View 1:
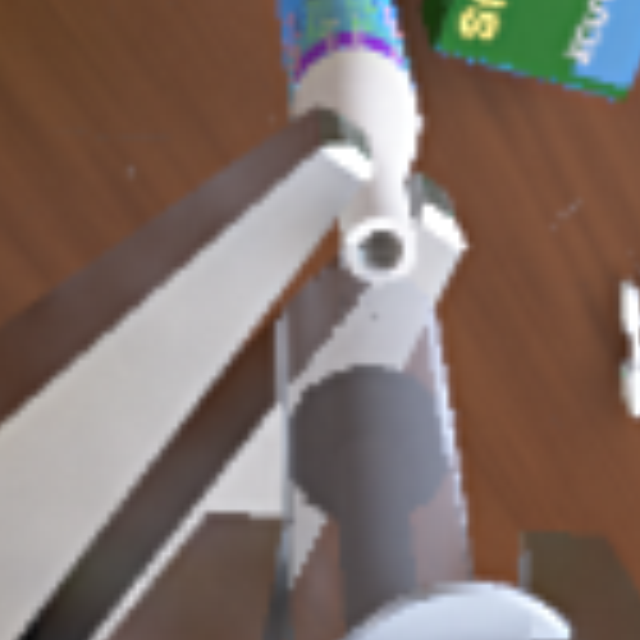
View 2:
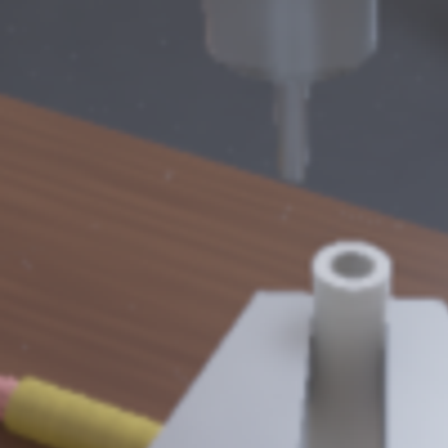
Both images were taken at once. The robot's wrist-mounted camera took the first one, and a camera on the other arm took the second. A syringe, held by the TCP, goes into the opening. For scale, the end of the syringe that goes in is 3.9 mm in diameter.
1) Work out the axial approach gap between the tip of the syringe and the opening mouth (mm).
11

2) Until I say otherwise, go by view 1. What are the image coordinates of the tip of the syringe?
(350, 254)

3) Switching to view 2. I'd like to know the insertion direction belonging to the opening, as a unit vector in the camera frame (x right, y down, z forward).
[-0.04, 0.74, 0.67]

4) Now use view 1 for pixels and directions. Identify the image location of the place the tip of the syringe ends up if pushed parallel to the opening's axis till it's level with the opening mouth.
(343, 208)

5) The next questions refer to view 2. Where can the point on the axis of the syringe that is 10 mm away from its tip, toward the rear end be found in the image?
(291, 99)

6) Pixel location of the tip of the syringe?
(292, 174)

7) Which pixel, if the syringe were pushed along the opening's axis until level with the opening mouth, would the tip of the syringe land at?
(291, 254)

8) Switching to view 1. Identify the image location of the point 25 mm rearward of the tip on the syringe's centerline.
(361, 374)

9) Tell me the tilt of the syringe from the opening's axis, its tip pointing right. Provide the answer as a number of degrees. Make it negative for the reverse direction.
2

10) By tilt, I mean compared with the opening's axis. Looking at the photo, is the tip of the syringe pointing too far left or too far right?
It's pointing too far right.

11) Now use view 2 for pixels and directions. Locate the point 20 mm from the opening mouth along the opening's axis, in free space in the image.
(359, 120)

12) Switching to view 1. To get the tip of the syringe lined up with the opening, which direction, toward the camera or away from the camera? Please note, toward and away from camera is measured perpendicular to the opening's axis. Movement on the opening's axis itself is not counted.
Away

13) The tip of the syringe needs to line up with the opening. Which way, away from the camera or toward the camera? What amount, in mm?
7 mm away

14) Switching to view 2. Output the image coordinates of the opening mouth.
(352, 265)

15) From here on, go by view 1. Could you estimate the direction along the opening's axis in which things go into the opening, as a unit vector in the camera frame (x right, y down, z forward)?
[-0.10, -0.68, 0.73]

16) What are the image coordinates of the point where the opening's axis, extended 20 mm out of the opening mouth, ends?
(397, 334)

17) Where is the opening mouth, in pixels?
(381, 251)
